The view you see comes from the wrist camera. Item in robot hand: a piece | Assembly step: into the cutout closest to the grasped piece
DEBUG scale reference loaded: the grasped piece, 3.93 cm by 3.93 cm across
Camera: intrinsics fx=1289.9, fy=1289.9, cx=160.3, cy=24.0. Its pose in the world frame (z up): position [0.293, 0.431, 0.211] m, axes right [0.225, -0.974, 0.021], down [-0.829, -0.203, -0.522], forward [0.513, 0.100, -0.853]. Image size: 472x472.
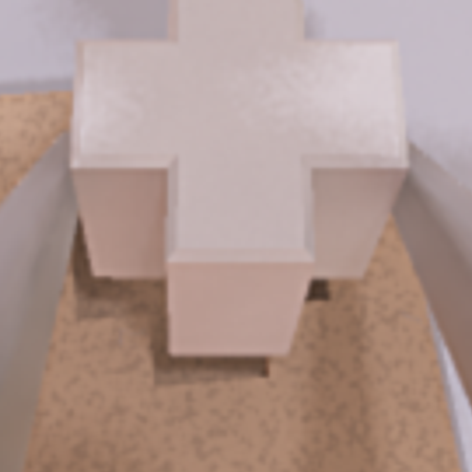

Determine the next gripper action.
Tilt the piece's top 4° farther from the camera, pivoting on its bottom. Roll it 6° counterclockwise, as seen from its top. Shift the piece 3.7 mm left. Then slide it straight in.
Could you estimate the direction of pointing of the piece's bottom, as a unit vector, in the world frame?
[0.07, -0.02, -1.00]
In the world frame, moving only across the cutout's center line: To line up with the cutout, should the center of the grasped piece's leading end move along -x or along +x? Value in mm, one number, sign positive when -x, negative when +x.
0.0
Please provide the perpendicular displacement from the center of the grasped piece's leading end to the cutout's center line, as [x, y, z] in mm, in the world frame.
[0.0, 3.7, 0.0]
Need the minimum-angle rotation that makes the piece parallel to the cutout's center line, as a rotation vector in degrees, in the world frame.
[1, 4, 0]
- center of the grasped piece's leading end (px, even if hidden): (226, 225)
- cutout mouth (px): (198, 257)
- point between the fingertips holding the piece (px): (230, 152)
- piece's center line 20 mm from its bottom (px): (231, 178)
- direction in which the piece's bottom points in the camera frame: [0.02, 0.46, 0.89]
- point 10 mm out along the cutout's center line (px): (201, 233)
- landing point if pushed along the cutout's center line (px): (220, 262)
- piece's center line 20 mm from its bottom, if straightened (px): (236, 169)
